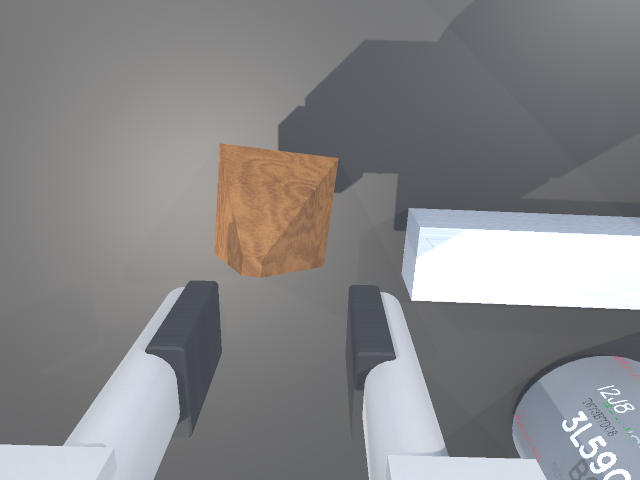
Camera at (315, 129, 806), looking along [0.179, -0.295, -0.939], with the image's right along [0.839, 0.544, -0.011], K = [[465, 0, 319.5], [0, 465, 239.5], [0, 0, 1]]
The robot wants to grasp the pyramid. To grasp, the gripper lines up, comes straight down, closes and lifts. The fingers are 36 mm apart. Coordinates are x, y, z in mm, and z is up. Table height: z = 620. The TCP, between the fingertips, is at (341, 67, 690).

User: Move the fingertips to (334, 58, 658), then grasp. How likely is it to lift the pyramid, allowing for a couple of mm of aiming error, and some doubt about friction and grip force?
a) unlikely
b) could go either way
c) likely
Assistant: c

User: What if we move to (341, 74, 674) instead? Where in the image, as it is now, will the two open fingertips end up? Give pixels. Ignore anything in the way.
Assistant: (241, 273) and (356, 276)

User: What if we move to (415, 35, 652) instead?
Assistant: (360, 415) and (448, 417)
